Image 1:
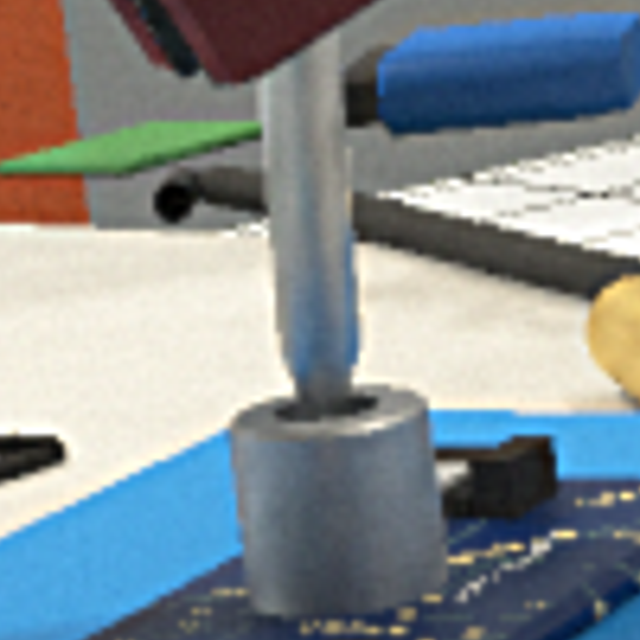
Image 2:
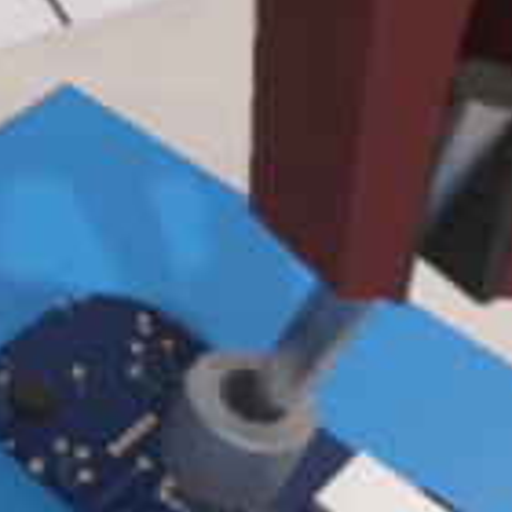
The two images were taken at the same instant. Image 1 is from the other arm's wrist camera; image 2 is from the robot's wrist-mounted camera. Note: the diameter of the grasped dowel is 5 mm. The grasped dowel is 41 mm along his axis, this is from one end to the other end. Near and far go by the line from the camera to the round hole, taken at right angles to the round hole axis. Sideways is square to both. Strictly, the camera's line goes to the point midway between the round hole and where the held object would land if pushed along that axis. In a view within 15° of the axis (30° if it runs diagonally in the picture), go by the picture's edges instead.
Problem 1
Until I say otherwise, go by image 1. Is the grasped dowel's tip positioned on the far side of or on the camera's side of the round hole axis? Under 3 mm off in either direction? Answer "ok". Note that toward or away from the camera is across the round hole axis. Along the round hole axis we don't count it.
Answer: ok
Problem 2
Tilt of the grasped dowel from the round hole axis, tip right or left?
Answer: Left
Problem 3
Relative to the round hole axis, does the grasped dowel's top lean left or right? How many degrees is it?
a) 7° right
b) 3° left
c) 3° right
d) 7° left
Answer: c
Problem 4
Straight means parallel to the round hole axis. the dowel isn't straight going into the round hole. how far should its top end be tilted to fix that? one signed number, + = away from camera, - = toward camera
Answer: -3°
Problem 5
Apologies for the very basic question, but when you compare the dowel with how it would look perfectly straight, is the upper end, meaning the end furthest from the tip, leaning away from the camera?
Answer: Yes
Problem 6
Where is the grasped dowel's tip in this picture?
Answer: (324, 398)
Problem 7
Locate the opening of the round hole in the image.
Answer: (326, 408)
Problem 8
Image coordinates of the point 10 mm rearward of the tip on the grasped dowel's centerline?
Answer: (311, 229)
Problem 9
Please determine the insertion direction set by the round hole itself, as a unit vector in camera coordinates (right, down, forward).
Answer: [0.13, 0.99, 0.03]
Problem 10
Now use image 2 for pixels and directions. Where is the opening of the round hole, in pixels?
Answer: (253, 395)
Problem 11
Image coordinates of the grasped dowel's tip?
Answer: (272, 398)
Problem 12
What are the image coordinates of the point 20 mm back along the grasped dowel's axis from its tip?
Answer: (361, 269)
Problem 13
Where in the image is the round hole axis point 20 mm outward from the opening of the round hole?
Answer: (326, 255)
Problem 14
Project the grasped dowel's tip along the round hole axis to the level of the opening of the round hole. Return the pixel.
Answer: (271, 399)
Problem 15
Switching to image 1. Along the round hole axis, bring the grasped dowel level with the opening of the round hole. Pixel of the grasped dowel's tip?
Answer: (324, 402)
